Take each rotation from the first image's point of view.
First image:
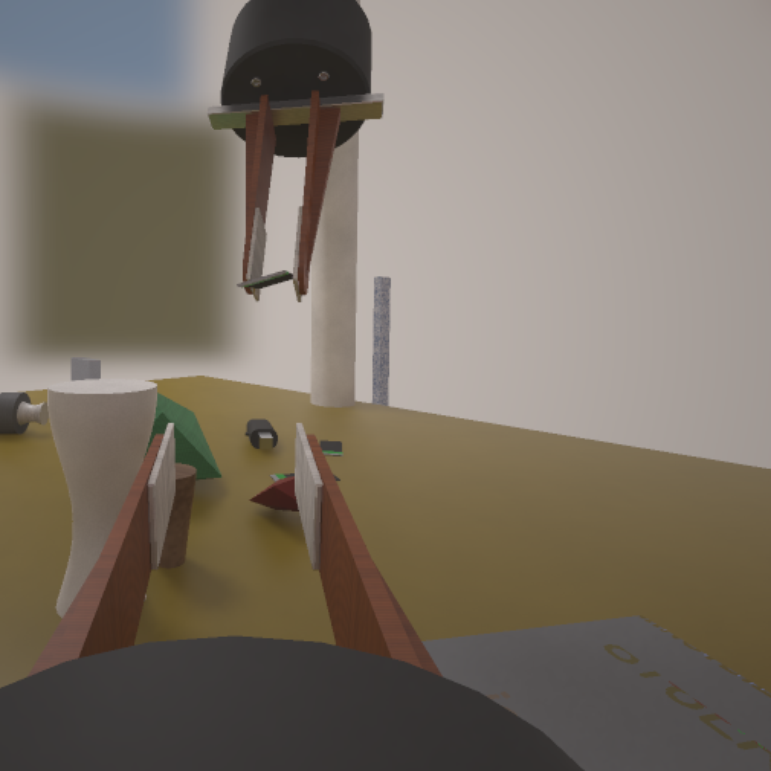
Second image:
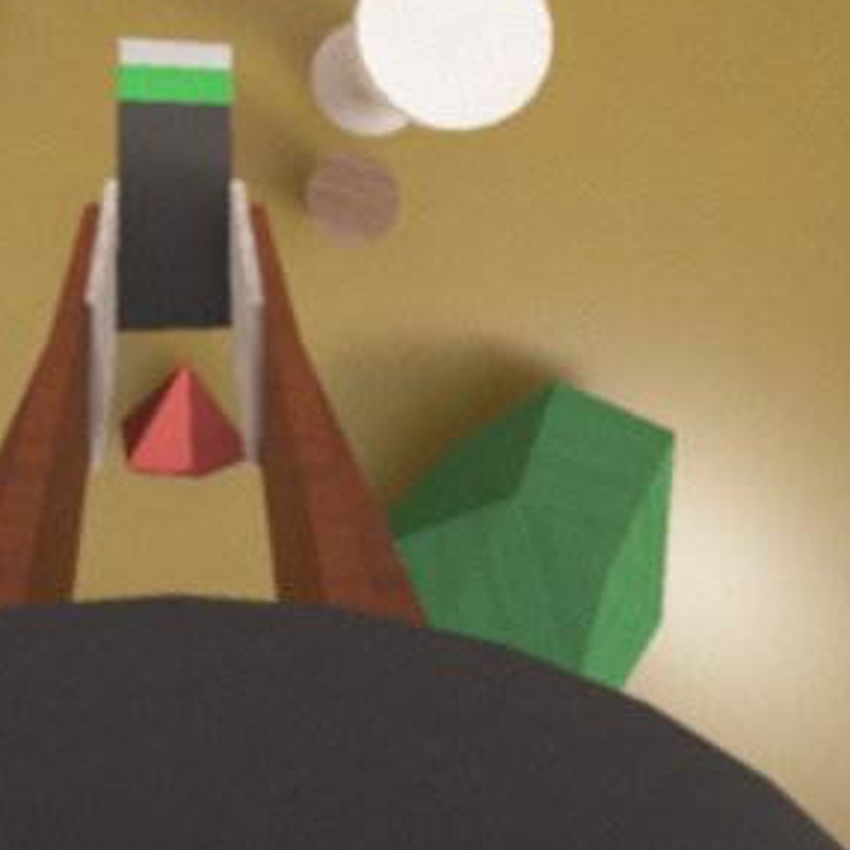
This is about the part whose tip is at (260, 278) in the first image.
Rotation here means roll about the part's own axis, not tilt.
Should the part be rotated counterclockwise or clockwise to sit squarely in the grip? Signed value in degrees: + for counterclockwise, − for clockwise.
-17
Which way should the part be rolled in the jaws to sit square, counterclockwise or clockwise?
clockwise
